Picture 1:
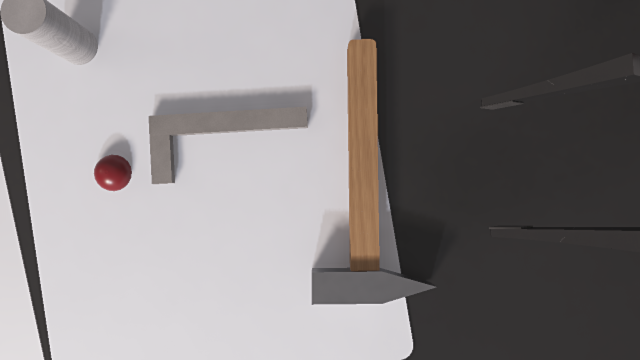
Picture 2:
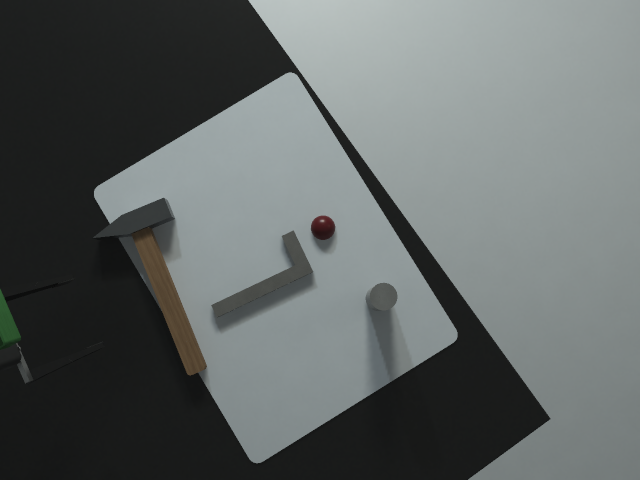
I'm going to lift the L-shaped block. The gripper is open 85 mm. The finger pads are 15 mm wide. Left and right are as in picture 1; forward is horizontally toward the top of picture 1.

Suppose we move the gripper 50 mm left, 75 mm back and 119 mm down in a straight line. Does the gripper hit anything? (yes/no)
yes
